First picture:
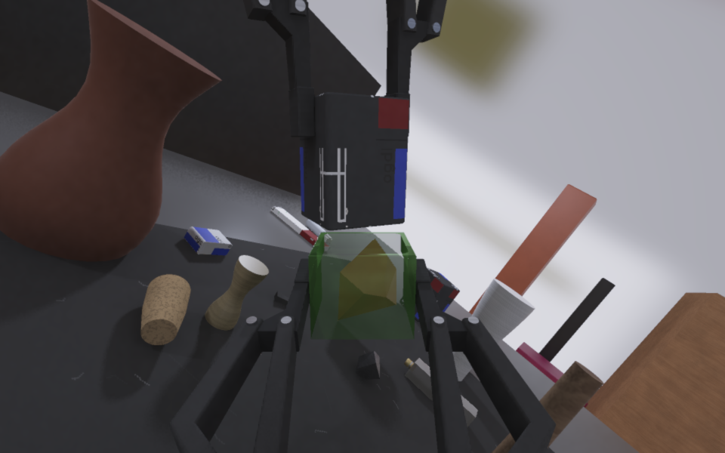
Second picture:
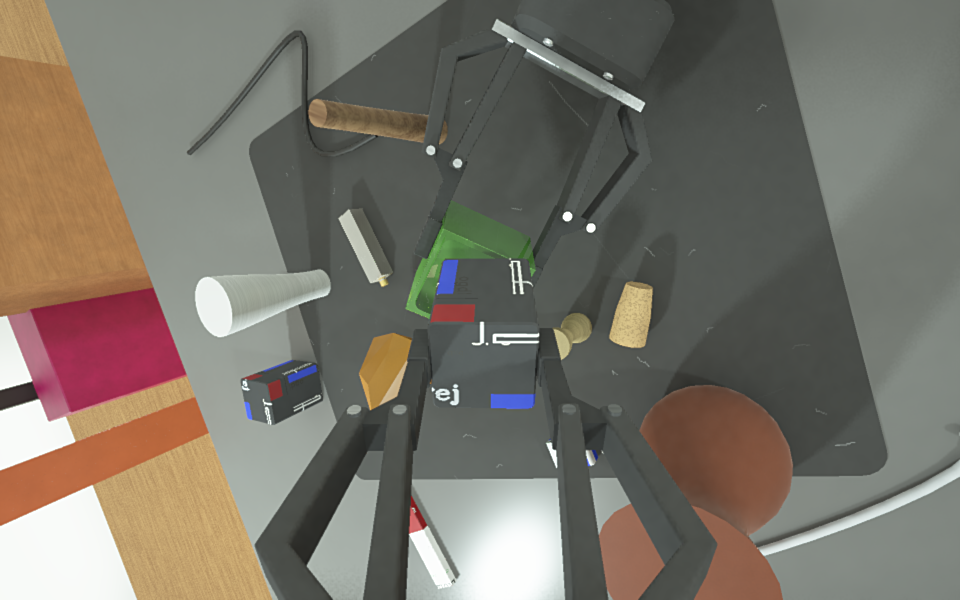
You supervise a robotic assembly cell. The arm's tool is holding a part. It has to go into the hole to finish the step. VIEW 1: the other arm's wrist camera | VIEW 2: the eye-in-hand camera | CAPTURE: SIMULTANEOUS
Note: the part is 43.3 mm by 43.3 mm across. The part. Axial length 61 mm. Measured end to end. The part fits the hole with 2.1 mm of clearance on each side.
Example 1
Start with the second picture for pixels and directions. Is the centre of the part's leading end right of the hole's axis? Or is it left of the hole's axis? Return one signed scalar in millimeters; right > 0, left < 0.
9.1
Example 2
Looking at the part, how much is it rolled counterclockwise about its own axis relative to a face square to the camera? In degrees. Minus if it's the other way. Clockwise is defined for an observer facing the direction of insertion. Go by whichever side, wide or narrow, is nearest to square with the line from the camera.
1.7
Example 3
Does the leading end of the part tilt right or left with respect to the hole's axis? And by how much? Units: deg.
right, 0.3 deg
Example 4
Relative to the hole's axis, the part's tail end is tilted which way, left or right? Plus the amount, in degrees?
left, 0.3 deg
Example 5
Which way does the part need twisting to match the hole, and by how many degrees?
Clockwise, 26.2°
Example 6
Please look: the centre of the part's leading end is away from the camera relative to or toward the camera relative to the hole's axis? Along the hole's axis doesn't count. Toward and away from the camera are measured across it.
toward
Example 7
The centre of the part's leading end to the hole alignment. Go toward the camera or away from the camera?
away
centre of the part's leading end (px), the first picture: (350, 219)
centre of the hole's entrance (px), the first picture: (362, 242)
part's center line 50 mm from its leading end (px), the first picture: (351, 122)
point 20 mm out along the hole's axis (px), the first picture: (362, 207)
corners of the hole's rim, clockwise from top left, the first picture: (325, 233), (399, 233), (409, 253), (315, 253)
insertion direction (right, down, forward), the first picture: [0.00, 0.98, 0.20]
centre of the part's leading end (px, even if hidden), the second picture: (485, 296)
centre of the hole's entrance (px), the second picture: (468, 290)
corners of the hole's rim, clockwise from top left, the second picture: (446, 236), (527, 272), (488, 338), (412, 306)
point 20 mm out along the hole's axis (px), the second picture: (467, 309)
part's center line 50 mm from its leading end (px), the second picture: (483, 352)
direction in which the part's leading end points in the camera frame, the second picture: [0.02, -0.49, 0.87]
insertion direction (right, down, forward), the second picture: [0.02, -0.51, 0.86]
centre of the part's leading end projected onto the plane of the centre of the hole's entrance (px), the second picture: (485, 282)
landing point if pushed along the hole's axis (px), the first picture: (351, 246)
